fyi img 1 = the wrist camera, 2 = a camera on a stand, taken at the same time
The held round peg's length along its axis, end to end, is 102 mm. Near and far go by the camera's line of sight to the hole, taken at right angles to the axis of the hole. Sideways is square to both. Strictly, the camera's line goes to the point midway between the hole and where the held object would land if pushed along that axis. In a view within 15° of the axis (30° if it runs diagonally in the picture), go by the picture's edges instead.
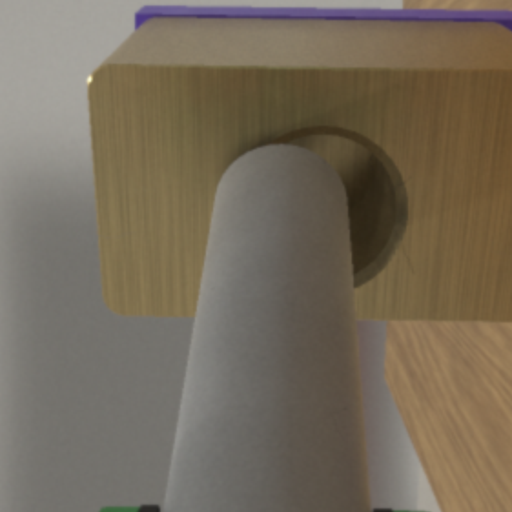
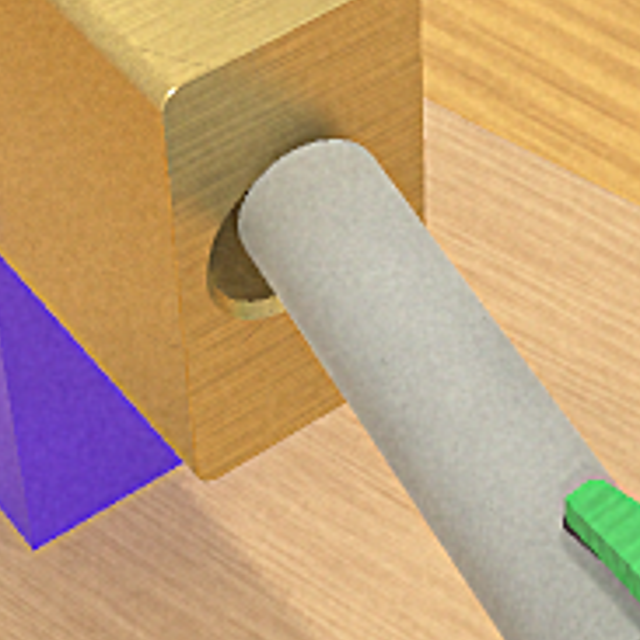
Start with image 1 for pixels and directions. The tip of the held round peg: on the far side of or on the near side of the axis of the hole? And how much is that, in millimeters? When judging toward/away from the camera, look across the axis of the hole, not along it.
Near side, 3 mm

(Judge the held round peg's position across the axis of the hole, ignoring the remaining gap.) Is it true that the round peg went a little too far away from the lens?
No

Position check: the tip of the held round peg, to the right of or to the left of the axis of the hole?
Left

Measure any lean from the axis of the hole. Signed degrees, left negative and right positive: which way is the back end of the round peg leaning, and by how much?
-2°

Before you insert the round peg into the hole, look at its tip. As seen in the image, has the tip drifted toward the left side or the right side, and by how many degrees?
The right side, 2 degrees

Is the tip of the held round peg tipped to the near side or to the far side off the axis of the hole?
Near side
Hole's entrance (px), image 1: (320, 214)
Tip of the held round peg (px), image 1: (280, 207)
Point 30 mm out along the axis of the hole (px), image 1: (327, 271)
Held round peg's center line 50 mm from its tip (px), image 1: (274, 367)
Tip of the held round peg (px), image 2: (309, 202)
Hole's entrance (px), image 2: (292, 233)
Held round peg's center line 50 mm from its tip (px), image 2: (460, 417)
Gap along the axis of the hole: 2 mm
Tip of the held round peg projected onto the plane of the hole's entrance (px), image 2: (301, 194)
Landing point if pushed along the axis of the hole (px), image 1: (280, 203)
